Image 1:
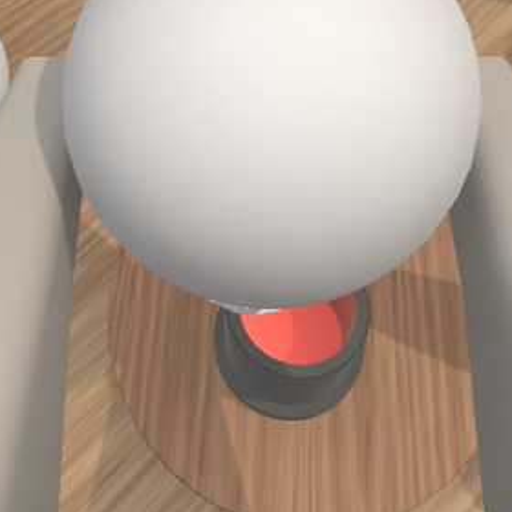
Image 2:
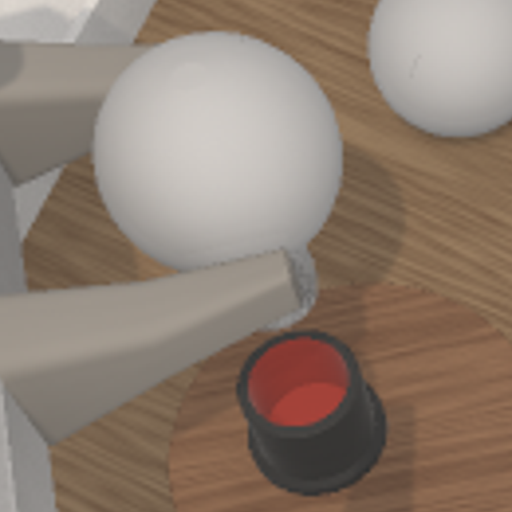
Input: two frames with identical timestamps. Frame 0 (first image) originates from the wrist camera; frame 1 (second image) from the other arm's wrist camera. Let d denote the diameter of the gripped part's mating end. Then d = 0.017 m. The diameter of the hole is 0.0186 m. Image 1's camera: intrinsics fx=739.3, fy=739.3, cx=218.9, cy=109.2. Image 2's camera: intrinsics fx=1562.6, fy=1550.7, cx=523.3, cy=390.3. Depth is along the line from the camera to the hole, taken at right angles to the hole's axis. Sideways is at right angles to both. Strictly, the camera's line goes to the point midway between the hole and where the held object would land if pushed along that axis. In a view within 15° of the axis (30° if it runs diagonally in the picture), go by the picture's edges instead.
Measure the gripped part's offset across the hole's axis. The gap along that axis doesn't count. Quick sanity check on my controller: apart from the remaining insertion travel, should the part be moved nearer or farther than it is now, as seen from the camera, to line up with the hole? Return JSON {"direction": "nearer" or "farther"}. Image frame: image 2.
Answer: {"direction": "nearer"}

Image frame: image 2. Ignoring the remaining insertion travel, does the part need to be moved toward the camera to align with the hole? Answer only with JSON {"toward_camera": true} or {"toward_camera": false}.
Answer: {"toward_camera": true}

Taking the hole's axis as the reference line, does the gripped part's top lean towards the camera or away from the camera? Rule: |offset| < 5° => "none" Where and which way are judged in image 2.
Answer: none
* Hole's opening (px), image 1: (297, 304)
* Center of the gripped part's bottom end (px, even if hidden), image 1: (252, 257)
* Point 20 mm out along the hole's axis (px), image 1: (311, 256)
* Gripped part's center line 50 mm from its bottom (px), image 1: (275, 22)
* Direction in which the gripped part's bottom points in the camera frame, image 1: [0.00, 0.55, 0.84]
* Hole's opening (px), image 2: (298, 381)
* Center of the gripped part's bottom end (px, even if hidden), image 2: (272, 292)
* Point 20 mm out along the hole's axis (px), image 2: (275, 325)
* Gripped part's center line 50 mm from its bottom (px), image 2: (201, 110)
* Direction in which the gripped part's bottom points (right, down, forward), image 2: [0.07, 0.49, 0.87]
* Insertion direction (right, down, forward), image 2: [0.07, 0.49, 0.87]
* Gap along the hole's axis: 18.4 mm
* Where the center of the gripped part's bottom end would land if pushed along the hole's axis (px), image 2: (292, 346)
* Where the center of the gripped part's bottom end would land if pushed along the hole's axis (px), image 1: (247, 301)

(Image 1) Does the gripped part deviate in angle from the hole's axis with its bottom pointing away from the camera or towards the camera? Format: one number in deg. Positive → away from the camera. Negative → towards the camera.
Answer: 0
